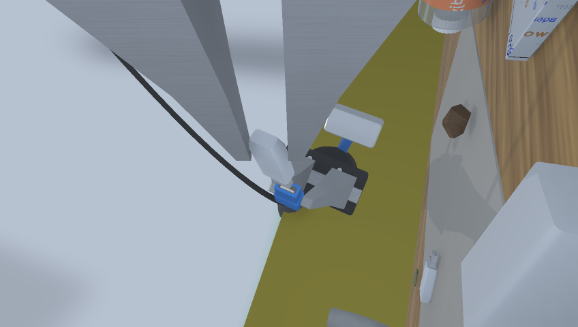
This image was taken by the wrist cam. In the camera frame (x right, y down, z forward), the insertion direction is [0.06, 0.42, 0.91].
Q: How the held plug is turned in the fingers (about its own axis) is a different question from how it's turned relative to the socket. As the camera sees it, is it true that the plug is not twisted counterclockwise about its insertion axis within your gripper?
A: Yes

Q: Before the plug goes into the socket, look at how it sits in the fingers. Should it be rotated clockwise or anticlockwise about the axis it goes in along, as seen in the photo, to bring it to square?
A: It should be rotated anticlockwise.

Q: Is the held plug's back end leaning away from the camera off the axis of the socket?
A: Yes

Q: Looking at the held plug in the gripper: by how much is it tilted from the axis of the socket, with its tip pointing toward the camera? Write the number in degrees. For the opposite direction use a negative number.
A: 3.4

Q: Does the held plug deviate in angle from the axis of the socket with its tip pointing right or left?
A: Right

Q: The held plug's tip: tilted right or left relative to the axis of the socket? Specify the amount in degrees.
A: Right, 5.1°

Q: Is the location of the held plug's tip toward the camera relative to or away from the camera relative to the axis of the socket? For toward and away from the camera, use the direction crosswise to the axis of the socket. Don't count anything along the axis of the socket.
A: Toward

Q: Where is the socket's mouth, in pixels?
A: (287, 187)

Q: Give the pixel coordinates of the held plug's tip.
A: (282, 181)

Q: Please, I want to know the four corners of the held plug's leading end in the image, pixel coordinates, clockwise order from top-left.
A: (275, 174), (293, 182), (289, 189), (271, 180)

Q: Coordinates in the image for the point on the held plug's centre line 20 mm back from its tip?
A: (275, 166)

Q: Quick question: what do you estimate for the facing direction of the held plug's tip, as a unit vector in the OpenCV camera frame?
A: [0.16, 0.45, 0.88]

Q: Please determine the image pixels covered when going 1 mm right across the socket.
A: 1.5

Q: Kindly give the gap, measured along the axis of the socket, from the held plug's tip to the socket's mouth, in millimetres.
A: 23.7 mm

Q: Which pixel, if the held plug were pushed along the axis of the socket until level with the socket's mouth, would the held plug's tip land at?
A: (285, 195)

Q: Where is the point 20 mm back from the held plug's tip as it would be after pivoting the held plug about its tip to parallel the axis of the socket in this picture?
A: (279, 167)
